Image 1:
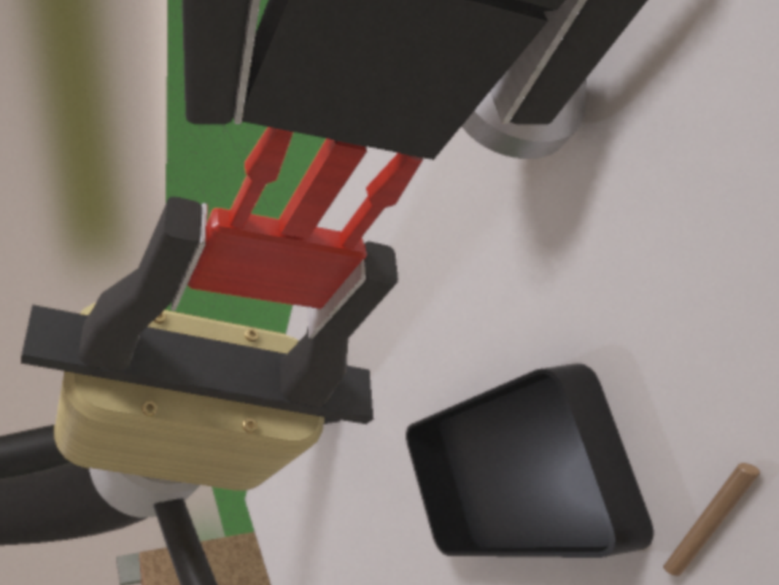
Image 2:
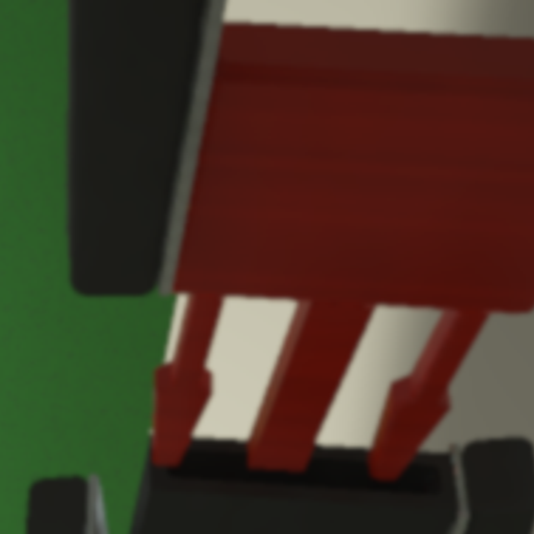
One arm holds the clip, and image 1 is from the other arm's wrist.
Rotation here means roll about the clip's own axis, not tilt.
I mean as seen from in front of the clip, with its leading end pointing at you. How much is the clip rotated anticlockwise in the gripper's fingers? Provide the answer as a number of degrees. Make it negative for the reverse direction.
+4
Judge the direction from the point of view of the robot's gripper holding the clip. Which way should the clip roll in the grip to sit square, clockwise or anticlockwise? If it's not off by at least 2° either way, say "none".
anticlockwise
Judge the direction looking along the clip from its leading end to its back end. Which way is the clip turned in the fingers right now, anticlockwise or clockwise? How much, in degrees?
4° anticlockwise
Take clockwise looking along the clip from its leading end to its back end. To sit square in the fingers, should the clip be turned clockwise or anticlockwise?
clockwise
